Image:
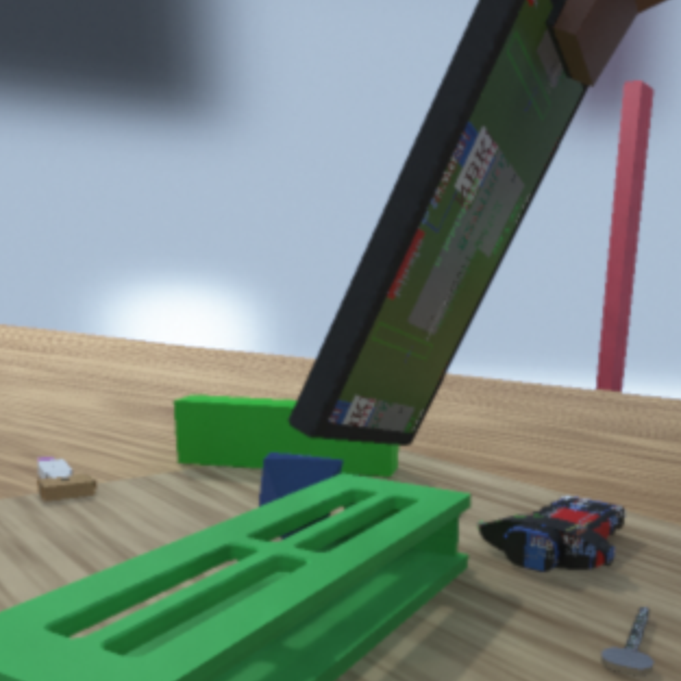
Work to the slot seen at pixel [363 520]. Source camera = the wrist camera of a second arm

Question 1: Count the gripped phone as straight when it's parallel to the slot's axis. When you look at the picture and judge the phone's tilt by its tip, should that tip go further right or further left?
The tip should go further right.

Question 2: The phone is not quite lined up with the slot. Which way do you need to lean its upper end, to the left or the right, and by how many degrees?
To the left, 25°

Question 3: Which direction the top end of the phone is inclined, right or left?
It is inclined to the right.

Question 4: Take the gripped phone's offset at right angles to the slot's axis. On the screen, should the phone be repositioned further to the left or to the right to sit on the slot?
It should be repositioned further to the right.

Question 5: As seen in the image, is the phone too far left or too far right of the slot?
Too far left

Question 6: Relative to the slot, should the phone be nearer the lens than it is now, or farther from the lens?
Farther

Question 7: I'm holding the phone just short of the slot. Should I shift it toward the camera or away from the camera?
I should shift it away from the camera.
